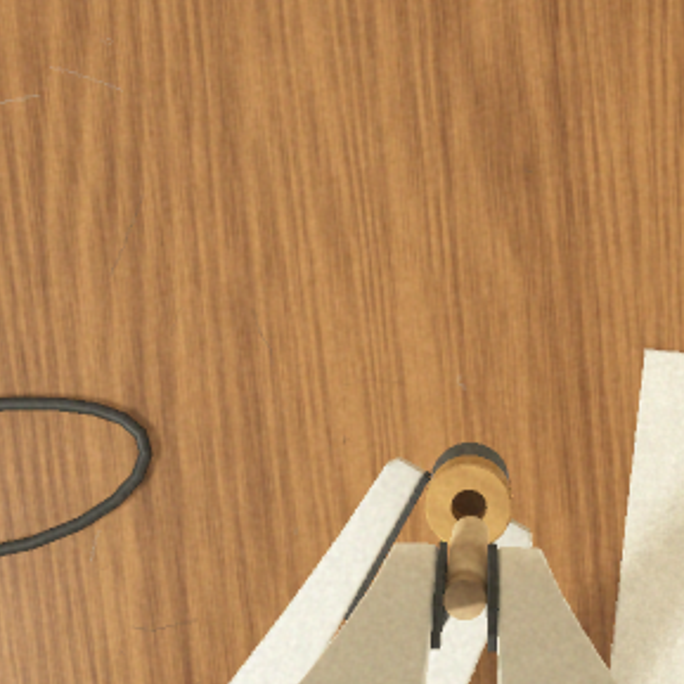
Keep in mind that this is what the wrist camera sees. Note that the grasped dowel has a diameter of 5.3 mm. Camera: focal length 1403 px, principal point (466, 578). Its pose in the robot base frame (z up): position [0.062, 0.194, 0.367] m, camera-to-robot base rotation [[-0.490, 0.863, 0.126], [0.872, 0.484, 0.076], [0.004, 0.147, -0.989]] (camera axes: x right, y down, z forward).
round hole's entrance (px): (468, 507)
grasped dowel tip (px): (470, 534)
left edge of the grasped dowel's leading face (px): (452, 533)
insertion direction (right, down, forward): [0.01, -0.22, 0.98]
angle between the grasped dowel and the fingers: 2 degrees
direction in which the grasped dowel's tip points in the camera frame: [0.03, -0.32, 0.95]
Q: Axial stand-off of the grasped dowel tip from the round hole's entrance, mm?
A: Hard to tell from nearly end-on: roughly 0 to 20 mm. A look from the side would settle it.
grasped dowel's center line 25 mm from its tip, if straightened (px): (469, 572)
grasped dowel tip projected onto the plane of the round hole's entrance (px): (471, 515)
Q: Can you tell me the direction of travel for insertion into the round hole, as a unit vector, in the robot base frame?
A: [-0.07, -0.03, -1.00]
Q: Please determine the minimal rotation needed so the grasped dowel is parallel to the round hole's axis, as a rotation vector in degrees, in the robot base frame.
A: [2, -6, 0]
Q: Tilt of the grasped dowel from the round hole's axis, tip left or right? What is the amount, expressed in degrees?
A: right, 1 degree
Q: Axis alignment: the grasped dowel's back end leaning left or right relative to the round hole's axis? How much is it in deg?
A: left, 1 degree
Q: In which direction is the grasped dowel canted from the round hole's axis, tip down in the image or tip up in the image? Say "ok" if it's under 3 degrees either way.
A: up
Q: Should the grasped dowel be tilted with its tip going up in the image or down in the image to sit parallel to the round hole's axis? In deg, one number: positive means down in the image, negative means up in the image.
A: 6
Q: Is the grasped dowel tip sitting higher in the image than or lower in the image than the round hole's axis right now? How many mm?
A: lower, 1.3 mm
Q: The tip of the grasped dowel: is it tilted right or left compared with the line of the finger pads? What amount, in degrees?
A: right, 1 degree
